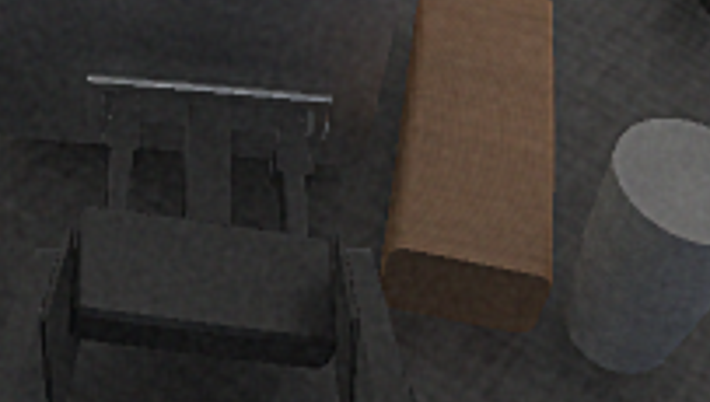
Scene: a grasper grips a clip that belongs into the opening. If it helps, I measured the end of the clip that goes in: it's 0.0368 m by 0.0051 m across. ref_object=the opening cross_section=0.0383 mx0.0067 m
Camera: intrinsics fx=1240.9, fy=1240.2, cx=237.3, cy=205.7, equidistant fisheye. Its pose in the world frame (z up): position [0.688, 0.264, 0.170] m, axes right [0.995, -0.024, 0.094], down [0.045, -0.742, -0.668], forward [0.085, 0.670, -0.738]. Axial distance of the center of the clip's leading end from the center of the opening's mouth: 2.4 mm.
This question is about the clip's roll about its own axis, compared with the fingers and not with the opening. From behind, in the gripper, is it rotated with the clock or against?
with
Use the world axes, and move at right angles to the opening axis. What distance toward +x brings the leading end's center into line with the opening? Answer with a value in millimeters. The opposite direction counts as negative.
-0.1
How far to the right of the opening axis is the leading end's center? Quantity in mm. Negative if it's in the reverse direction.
+0.1
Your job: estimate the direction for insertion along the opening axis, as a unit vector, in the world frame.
[0.06, 1.00, 0.00]
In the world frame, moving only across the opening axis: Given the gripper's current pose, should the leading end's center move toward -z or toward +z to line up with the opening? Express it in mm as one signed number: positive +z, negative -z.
-2.2
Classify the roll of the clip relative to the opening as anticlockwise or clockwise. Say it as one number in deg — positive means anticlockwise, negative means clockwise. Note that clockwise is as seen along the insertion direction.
-7
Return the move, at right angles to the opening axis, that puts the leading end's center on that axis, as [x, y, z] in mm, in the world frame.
[-0.1, 0.0, -2.2]
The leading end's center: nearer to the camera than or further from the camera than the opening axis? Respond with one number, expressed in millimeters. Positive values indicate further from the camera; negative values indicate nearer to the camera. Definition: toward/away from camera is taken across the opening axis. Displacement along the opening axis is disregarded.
-2.2
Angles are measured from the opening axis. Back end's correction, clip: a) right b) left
b
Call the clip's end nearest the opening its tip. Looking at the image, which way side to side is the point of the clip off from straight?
Left
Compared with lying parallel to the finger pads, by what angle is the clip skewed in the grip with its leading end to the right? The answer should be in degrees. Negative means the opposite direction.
0
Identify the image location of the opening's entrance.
(207, 113)
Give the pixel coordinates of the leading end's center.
(208, 113)
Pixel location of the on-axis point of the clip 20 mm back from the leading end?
(206, 198)
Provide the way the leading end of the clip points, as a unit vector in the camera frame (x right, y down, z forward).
[0.00, -0.75, 0.66]
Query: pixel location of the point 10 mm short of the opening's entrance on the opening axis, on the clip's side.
(204, 153)
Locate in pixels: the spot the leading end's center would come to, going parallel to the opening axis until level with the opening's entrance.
(208, 104)
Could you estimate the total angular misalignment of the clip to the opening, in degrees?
2°
